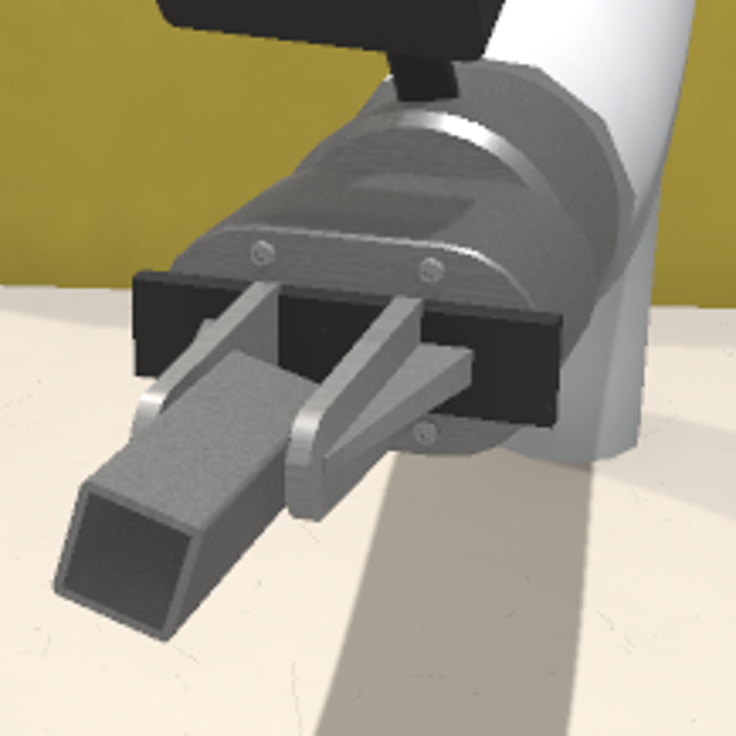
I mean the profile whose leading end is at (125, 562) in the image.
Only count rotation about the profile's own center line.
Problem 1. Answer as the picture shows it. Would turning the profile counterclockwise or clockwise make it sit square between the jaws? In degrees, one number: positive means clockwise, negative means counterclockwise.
-16
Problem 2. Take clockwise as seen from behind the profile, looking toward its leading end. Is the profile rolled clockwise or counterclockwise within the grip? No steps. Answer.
Counterclockwise
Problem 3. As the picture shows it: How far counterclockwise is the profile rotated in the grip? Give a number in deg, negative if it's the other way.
-16
